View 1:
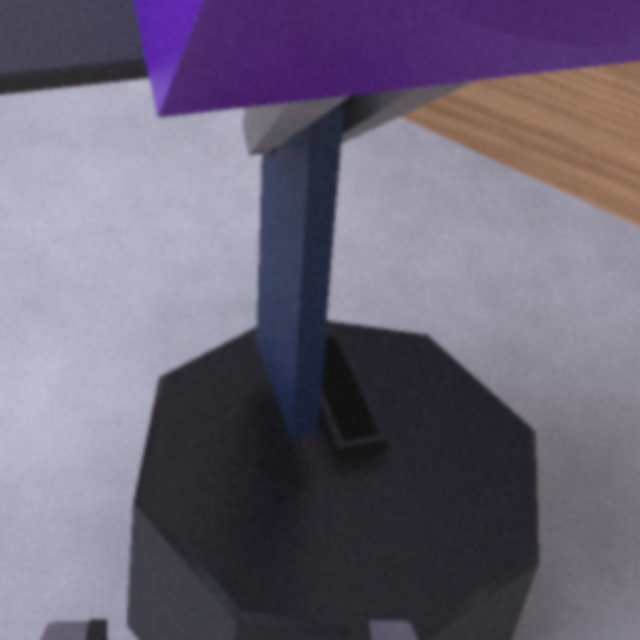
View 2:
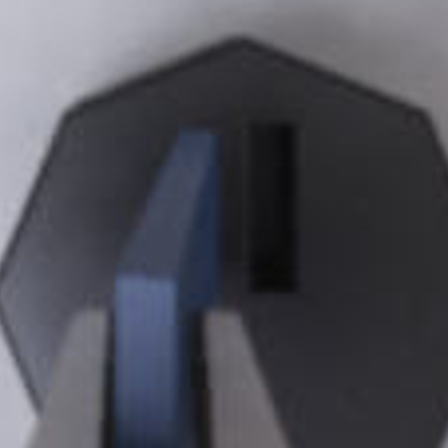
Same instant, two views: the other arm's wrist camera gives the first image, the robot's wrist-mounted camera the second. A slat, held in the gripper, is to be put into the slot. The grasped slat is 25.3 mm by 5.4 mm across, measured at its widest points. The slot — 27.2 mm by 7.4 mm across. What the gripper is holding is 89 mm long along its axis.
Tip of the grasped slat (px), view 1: (285, 385)
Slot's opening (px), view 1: (339, 386)
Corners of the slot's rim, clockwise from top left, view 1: (302, 340), (335, 335), (378, 434), (343, 440)
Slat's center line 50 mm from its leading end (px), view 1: (295, 219)
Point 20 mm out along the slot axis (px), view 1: (352, 318)
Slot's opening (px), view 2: (273, 208)
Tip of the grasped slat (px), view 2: (200, 209)
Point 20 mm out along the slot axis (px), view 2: (286, 227)
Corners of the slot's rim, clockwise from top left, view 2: (249, 122), (295, 122), (296, 293), (250, 293)
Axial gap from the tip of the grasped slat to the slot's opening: 2.7 mm
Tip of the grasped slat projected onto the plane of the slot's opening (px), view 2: (199, 207)
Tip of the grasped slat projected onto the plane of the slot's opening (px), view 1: (284, 394)

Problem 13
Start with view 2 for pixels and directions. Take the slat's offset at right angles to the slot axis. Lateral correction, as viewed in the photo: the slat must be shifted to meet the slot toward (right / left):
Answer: Right

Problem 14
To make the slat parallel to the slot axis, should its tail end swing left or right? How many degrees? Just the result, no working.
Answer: Right, 5 degrees

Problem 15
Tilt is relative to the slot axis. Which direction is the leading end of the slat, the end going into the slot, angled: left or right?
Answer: right

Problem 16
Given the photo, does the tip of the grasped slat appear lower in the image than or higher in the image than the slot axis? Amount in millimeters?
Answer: Higher, 0.1 mm

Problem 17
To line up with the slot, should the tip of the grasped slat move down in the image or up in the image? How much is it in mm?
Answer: Down, 0.1 mm

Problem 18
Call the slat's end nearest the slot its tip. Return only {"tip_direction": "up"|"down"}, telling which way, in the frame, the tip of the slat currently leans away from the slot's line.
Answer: {"tip_direction": "up"}

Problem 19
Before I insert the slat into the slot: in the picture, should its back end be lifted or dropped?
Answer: Lifted
